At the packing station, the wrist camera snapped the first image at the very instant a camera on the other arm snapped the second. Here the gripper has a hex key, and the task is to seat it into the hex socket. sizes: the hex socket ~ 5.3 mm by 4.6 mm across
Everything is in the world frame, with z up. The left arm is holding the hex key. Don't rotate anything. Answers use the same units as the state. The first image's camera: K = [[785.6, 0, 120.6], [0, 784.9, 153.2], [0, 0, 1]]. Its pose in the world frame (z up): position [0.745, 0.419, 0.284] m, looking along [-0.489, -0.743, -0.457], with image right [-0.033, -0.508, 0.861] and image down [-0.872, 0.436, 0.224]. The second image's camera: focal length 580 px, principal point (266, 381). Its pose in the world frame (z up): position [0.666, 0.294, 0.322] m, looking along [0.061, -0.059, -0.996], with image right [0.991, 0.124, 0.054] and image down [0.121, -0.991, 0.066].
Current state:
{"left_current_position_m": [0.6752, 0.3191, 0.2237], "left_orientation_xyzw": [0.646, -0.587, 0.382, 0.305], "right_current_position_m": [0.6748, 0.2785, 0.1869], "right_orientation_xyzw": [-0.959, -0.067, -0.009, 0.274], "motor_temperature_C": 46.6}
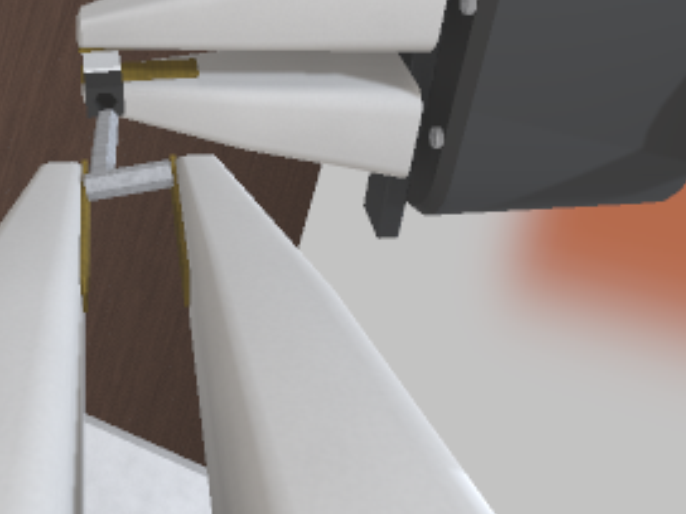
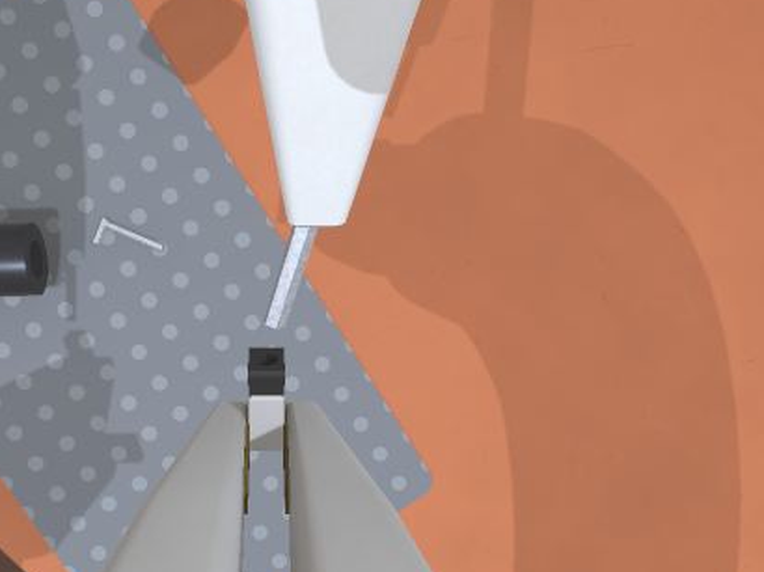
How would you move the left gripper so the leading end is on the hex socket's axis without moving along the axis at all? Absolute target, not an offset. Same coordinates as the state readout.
[0.6738, 0.3190, 0.2236]
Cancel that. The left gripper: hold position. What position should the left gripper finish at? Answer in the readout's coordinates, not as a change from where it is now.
[0.6752, 0.3191, 0.2237]
